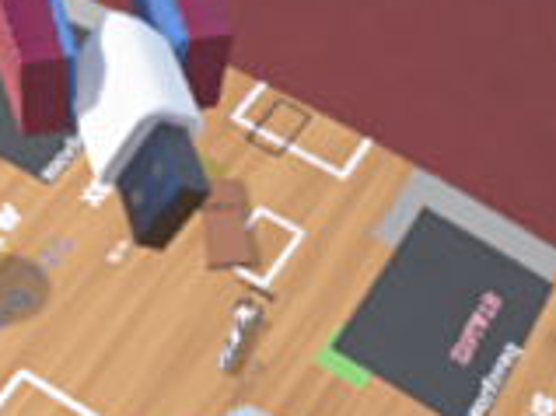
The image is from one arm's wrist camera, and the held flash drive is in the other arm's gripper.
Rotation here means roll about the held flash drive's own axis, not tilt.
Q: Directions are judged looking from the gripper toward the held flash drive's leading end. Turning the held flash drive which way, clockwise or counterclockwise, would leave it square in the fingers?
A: Clockwise
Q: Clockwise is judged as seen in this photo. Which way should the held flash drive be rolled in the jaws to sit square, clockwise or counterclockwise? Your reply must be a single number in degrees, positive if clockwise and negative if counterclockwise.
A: -29.8
